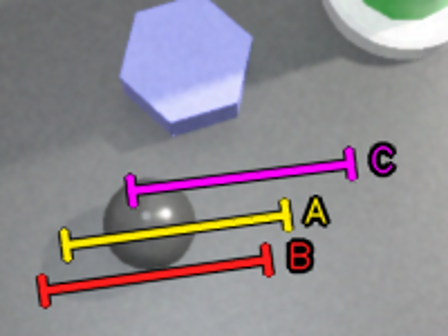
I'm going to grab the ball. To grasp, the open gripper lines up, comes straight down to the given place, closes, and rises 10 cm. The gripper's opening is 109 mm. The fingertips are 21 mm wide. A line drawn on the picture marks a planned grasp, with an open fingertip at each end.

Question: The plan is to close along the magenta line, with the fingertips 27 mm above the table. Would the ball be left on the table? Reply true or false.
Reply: true
